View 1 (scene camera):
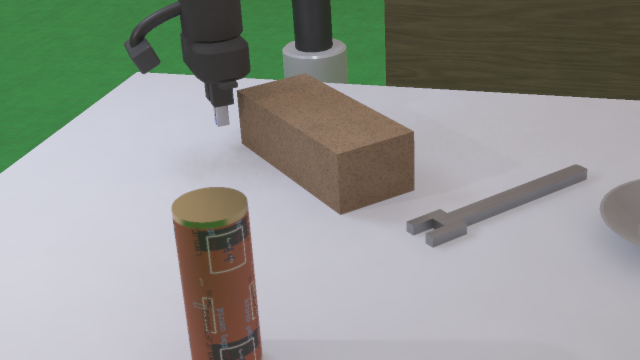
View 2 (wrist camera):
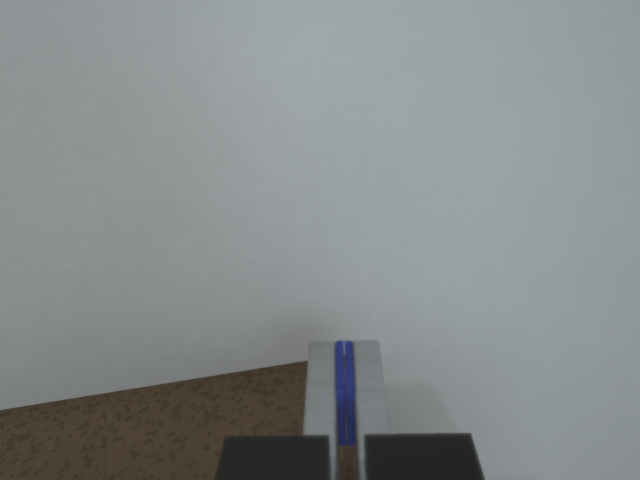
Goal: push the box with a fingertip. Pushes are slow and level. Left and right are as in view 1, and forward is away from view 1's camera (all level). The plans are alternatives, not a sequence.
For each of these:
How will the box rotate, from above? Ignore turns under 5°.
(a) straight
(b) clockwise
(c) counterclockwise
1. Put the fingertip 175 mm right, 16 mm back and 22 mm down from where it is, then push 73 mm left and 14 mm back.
c
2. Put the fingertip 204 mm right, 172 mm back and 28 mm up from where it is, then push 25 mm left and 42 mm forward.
a
